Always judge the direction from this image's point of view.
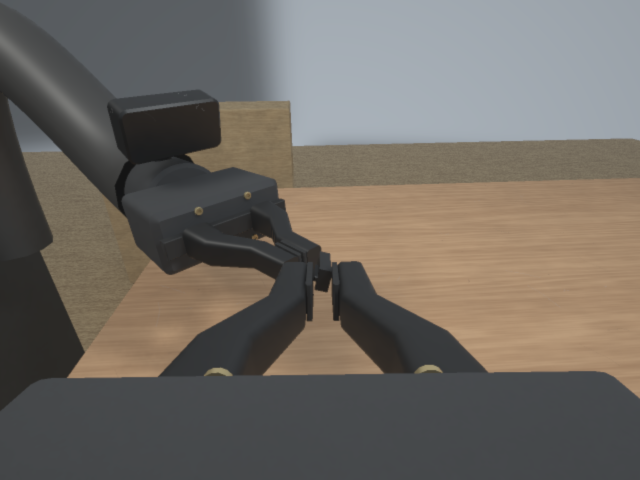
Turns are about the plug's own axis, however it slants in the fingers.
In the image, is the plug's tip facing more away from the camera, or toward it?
Away

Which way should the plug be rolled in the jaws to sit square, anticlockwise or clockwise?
Anticlockwise

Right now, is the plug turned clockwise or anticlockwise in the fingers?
Clockwise
